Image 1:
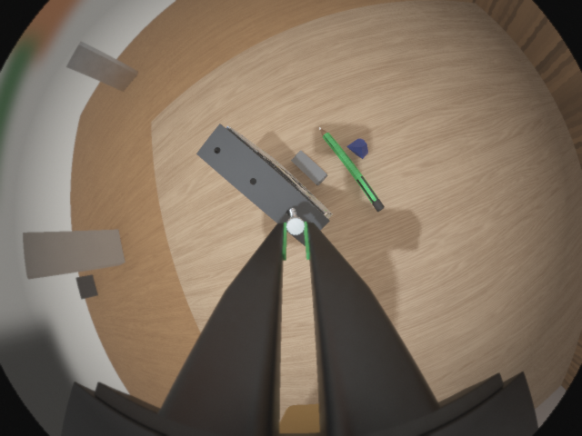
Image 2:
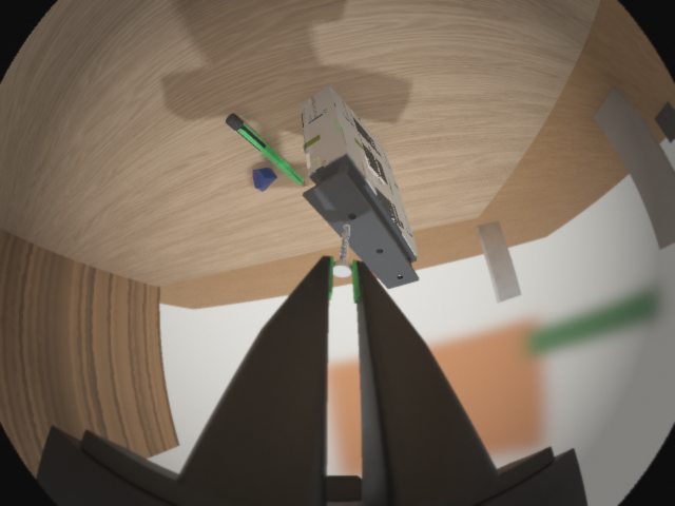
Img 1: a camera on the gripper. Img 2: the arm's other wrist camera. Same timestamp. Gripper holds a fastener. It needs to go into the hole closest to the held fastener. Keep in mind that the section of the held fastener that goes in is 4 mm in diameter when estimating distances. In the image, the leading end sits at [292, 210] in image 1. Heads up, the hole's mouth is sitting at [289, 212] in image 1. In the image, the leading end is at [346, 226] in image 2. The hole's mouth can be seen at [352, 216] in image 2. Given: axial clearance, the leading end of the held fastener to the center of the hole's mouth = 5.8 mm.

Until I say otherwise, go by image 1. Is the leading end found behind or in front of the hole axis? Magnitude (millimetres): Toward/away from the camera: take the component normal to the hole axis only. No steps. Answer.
in front, 3 mm
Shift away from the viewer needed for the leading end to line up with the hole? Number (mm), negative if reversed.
+3
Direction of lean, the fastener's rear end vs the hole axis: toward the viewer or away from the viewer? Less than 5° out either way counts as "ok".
ok
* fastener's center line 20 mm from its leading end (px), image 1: [294, 220]
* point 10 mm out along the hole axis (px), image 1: [289, 217]
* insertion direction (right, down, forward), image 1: [-0.05, -0.31, 0.95]
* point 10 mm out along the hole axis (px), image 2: [351, 228]
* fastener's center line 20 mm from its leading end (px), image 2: [343, 253]
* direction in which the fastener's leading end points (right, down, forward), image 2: [0.11, -0.76, 0.65]
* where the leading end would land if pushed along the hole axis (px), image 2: [347, 219]
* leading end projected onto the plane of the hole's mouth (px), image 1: [292, 208]
